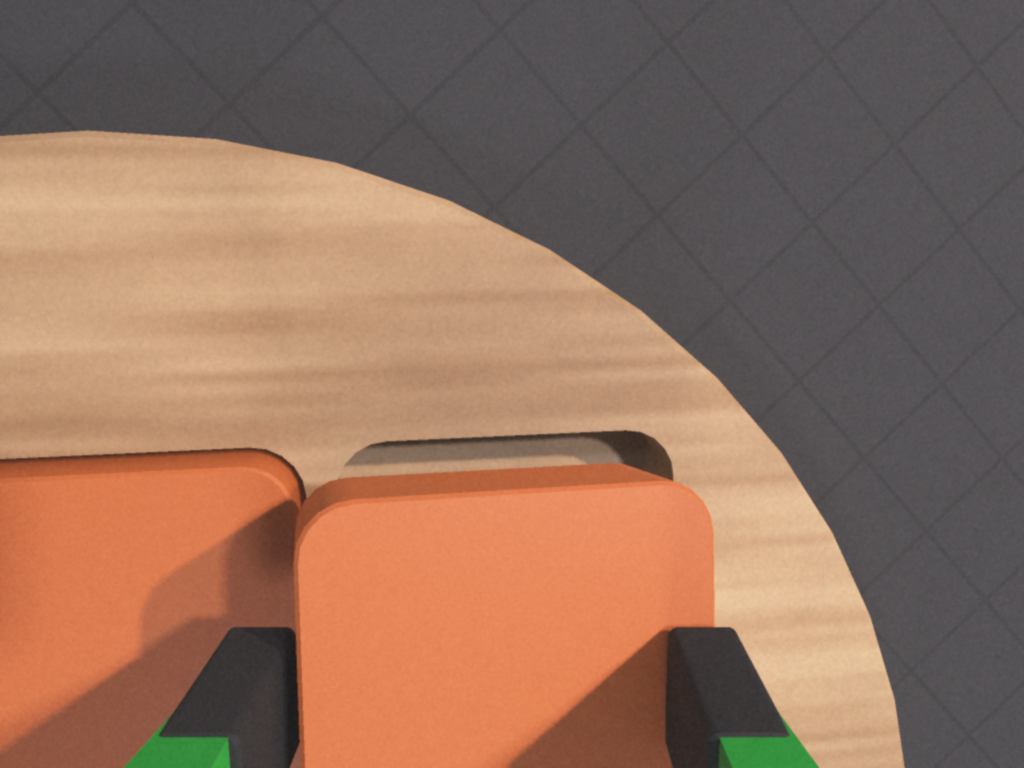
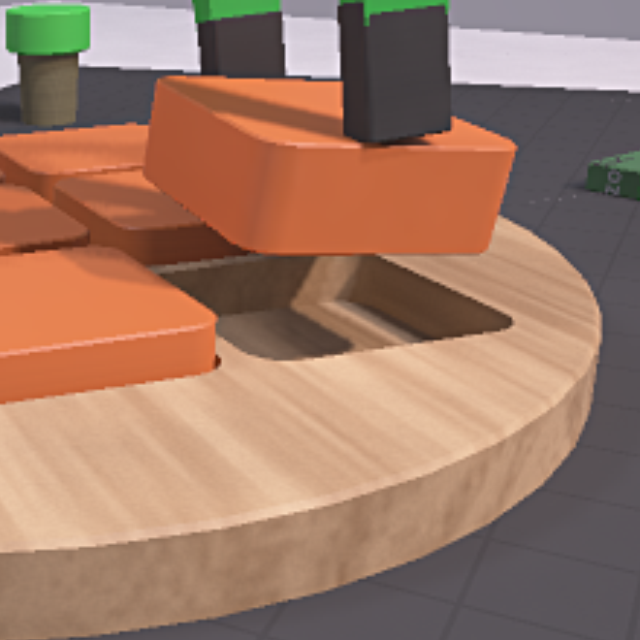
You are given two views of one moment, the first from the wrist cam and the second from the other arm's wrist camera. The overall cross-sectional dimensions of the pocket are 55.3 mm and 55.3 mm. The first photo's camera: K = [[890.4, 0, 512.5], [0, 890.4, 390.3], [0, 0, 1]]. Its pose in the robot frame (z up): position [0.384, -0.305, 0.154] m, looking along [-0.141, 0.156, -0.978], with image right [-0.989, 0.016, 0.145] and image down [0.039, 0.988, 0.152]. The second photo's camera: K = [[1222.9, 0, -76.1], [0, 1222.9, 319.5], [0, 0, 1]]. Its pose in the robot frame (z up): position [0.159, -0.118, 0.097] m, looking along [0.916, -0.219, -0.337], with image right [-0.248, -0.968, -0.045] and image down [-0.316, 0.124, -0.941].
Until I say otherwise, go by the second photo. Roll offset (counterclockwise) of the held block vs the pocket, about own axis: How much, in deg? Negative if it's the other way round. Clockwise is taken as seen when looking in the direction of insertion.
-1
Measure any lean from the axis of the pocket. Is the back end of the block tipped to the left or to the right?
right
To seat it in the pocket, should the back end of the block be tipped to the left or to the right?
left
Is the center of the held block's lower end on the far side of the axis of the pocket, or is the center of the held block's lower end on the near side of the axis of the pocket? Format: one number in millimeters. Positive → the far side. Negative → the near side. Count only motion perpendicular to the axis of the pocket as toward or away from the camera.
+4.9
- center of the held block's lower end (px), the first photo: [486, 650]
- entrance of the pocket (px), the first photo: [511, 599]
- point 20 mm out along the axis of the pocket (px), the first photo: [531, 651]
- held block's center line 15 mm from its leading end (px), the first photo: [509, 687]
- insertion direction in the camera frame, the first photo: [-0.14, -0.15, 0.98]
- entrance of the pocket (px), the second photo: [318, 299]
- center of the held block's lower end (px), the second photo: [304, 209]
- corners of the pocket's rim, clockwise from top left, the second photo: [134, 276], [361, 247], [534, 326], [262, 366]
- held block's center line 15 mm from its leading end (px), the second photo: [320, 136]
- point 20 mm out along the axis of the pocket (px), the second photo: [324, 202]
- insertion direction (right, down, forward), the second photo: [0.04, 0.94, 0.34]
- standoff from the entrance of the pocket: 17.1 mm
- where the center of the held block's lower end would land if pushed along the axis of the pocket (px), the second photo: [299, 290]
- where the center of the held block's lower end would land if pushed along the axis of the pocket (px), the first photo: [474, 604]
